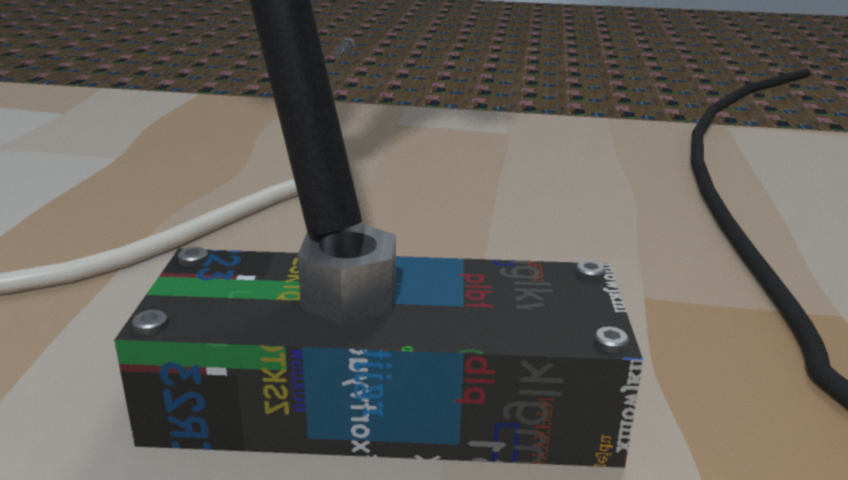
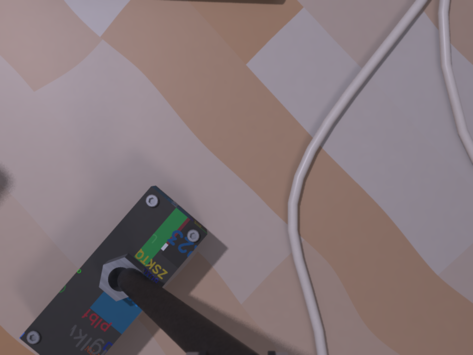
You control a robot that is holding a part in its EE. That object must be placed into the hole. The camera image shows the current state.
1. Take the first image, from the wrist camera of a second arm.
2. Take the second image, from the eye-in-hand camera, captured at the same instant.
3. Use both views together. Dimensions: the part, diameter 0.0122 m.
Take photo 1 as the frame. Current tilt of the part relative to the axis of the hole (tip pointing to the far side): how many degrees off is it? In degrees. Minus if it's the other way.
-17
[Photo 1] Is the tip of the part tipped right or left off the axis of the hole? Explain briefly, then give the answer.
Tip at [335, 227]
30 mm back along its center line: [301, 89]
If it were straight, that would be at [329, 91]
The difference has a component of 29.1 px left
At about 4.92 px/mm, that's 29.1 / 4.92 = 5.9 mm
Its back end leans asin(5.9 / 30) = 11° that way, so its tip points right
Answer: right
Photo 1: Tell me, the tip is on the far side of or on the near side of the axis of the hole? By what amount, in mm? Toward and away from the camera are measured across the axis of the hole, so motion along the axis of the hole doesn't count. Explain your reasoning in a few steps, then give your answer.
Photo 1: tip at [335, 227], hole at [348, 244]
Photo 2: tip at [129, 280], hole at [120, 279]
Let g be the gap along the axis, d the offset away from photo 1's camera, and s the offset to the right in photo 1
s ≈ -2.7 mm
In photo 1 it looks 3.9 mm out along the axis: 0.89 g + 0.45 d = 3.9
In photo 2 it looks 3.8 mm across the axis (right is positive): 0.99 d + 0.11 s = 3.8
Solving: g = 2.3 mm, d = 4.1 mm
Answer: far side, 4.1 mm
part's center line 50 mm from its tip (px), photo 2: [156, 301]
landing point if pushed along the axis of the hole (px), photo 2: [130, 279]
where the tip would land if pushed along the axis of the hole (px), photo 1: [335, 236]
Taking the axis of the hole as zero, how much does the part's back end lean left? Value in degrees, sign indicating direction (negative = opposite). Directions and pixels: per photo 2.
-21
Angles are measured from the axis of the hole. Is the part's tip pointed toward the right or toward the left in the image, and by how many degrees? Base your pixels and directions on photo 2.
Toward the left, 21°
